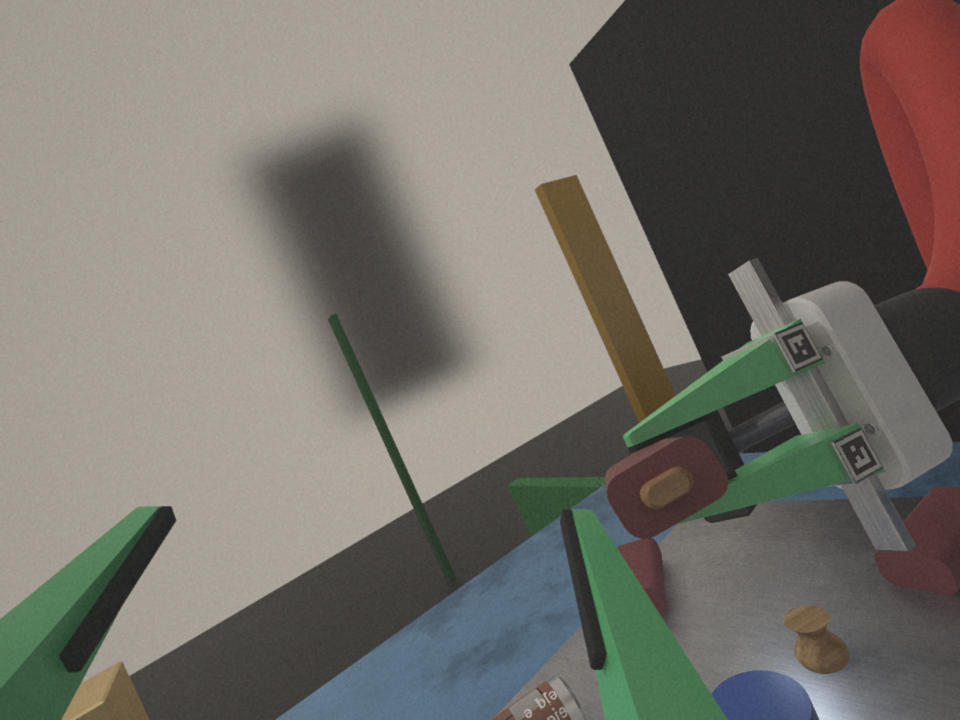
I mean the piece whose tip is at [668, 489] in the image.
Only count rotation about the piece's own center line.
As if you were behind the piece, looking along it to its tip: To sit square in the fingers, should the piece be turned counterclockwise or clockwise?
Counterclockwise
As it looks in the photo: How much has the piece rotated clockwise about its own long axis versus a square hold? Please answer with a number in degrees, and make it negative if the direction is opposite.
-9
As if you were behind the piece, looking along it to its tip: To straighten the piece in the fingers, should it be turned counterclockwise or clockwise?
Counterclockwise
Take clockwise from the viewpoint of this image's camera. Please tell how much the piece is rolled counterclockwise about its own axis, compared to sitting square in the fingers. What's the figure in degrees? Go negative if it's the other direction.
9
